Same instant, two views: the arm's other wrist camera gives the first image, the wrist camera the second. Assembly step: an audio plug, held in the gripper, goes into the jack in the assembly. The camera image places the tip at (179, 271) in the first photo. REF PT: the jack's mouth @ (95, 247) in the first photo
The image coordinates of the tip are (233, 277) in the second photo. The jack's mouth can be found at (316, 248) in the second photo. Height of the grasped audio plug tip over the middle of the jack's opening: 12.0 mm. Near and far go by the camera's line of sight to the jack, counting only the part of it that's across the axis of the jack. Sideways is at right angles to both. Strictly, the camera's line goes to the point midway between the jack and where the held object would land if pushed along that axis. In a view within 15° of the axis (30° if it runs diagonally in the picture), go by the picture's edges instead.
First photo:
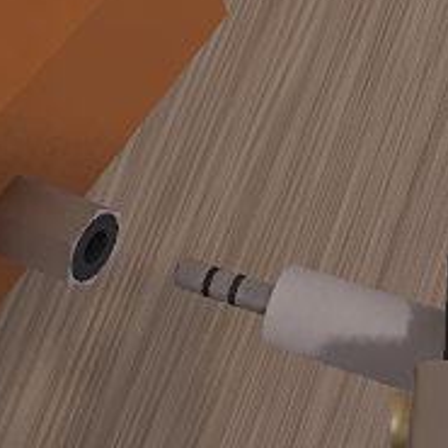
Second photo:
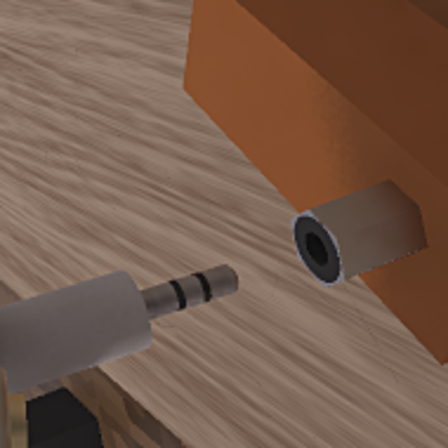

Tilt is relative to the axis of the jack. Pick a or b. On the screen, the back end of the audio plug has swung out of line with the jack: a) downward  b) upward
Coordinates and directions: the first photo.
b
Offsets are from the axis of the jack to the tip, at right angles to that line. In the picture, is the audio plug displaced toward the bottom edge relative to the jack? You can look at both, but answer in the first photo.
No
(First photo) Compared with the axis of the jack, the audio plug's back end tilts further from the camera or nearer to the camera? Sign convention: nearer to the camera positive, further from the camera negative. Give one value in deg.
-1
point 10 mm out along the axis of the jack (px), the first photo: (162, 273)
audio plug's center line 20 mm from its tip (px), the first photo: (328, 319)
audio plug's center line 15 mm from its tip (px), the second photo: (125, 311)
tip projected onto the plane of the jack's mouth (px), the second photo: (311, 247)
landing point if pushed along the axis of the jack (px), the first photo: (98, 239)
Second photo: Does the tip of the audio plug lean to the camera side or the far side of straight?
It leans to the camera side, by 2°.
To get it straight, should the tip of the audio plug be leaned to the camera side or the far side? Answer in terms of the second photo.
Lean it 2° to the far side.
